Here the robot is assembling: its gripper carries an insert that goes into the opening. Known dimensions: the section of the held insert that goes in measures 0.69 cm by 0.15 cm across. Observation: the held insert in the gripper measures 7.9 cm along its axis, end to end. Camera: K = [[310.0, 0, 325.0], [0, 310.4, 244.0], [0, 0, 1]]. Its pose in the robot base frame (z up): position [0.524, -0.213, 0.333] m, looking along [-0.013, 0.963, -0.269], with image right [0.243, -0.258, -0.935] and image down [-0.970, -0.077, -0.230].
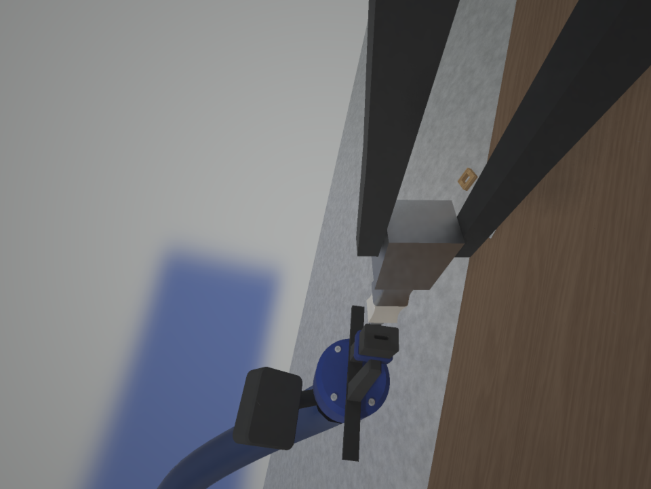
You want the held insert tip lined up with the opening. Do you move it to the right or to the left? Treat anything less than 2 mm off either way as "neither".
Right

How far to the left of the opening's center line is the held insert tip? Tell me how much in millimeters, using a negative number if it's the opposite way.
4.8

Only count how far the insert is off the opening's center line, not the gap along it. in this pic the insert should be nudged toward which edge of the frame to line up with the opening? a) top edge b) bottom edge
b

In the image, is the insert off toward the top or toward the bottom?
Top

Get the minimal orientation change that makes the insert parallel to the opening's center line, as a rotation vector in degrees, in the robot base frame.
[3, 2, -2]

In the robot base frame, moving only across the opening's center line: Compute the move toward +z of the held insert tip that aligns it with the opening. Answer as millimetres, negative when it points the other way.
-4.8

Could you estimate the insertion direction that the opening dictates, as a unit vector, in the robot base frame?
[-0.54, 0.80, -0.27]

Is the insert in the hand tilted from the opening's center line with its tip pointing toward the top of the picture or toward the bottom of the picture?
Down

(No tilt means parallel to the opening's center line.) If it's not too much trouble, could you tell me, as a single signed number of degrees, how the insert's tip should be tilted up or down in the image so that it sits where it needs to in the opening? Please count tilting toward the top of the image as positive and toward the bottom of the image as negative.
+2°

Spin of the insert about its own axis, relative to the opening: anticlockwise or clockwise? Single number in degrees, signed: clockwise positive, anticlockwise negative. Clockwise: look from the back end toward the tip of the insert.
-6
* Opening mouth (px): (381, 337)
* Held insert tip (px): (376, 322)
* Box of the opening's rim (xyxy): [374, 335, 388, 339]
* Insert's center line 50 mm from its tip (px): (398, 272)
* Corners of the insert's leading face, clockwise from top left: (369, 321), (383, 321), (383, 324), (369, 324)
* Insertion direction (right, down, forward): [-0.08, 0.53, 0.85]
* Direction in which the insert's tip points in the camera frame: [-0.02, 0.56, 0.83]
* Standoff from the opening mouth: 11.1 mm
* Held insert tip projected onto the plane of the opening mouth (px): (371, 329)
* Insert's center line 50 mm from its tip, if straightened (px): (408, 277)
